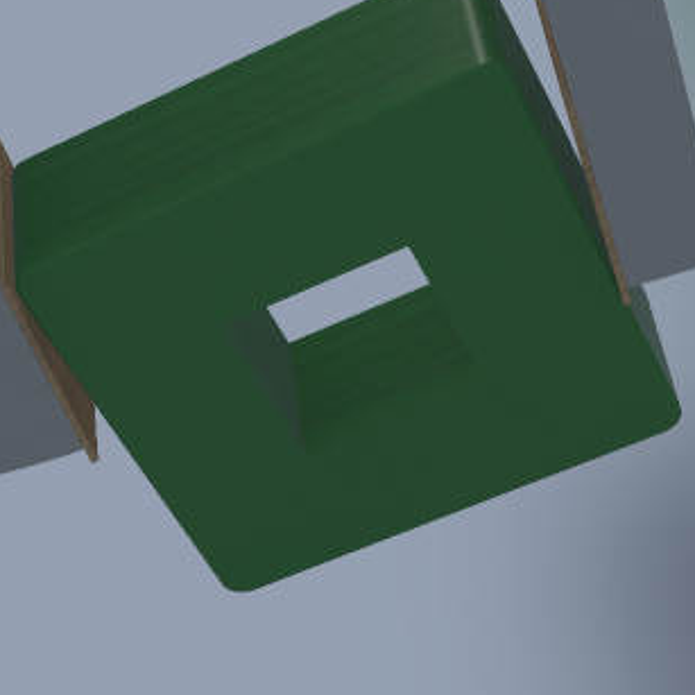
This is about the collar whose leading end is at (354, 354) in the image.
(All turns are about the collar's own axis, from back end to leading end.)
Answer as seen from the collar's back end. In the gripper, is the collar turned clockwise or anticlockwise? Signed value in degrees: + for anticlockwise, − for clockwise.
-7

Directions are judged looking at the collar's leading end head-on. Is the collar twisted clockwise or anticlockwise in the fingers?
Anticlockwise
